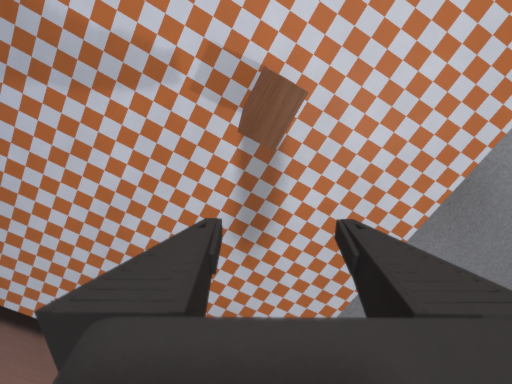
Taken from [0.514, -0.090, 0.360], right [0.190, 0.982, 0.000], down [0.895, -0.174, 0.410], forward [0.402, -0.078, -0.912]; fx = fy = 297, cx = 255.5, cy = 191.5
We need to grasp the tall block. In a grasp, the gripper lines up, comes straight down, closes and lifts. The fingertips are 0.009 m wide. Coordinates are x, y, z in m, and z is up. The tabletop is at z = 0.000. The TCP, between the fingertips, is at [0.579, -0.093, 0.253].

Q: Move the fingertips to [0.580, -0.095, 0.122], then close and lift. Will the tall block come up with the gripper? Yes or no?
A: No

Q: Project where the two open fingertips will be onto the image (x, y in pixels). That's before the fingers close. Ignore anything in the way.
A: [236, 146] and [294, 146]

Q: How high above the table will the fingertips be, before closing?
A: 0.122 m

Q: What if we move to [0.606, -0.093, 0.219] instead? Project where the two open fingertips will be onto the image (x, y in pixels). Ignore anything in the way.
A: [240, 237] and [324, 237]

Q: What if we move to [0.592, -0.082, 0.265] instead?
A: [254, 266] and [373, 267]

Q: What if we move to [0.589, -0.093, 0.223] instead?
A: [232, 214] and [323, 215]

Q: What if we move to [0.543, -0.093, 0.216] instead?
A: [212, 124] and [310, 125]
